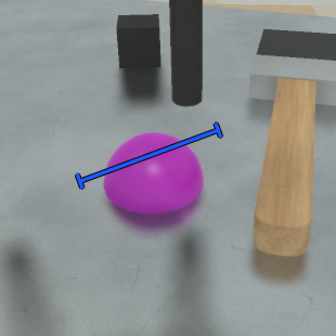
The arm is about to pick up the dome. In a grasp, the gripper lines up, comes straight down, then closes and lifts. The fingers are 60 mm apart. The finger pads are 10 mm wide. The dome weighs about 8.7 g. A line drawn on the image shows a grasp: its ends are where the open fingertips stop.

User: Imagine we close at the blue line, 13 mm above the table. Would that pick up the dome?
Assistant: No.
